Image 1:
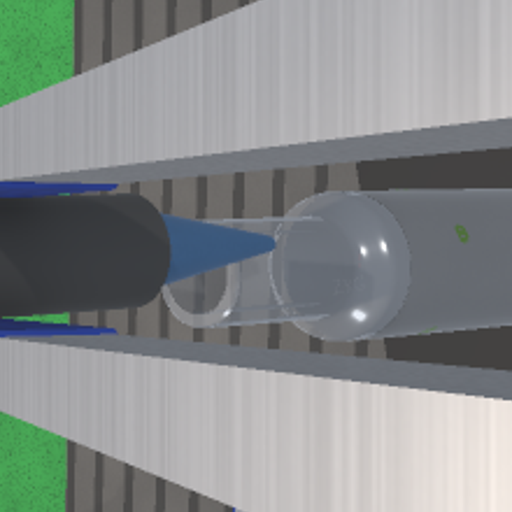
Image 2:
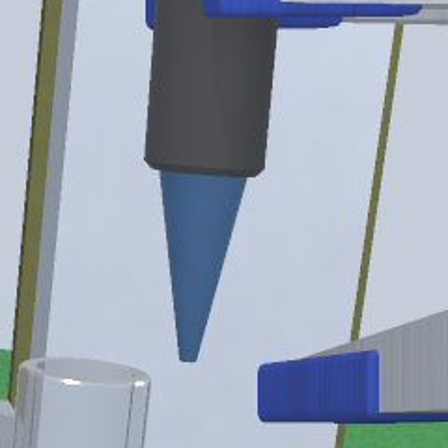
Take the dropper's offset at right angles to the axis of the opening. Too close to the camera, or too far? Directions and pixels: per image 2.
Too far.
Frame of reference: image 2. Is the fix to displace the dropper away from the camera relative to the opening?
No
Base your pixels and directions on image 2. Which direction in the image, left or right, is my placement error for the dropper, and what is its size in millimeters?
Right, 13 mm
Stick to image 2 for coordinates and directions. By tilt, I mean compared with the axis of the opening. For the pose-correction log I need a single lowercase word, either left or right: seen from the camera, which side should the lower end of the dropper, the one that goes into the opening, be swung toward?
left
